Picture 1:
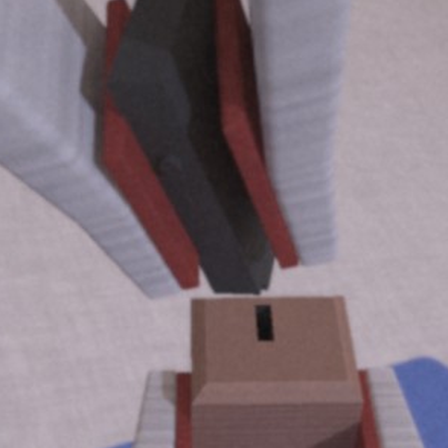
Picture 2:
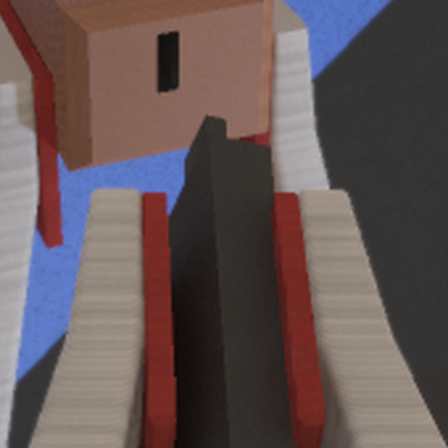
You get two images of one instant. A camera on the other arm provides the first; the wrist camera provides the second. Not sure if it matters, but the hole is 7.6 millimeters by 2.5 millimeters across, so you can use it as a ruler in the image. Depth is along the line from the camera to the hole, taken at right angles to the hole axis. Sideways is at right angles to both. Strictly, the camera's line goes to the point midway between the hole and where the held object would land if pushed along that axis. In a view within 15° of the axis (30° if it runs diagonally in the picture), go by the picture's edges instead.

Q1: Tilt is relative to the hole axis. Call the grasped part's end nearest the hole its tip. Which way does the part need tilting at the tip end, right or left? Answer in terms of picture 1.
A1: Left

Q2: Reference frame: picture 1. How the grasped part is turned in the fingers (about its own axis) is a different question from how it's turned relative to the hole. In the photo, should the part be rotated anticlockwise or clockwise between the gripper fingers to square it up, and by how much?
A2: It should be rotated 16° anticlockwise between the fingers.

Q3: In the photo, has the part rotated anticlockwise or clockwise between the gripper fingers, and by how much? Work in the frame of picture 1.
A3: It has rotated 16° clockwise between the fingers.

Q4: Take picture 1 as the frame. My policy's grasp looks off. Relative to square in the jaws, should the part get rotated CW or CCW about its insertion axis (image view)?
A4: CCW

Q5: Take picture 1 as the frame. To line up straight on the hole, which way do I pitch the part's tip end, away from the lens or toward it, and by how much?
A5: Toward the lens, 14°

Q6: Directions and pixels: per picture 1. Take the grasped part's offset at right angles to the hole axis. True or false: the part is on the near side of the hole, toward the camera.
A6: True

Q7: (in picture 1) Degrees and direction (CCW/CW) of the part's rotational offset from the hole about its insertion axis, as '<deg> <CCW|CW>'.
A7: 16 CW
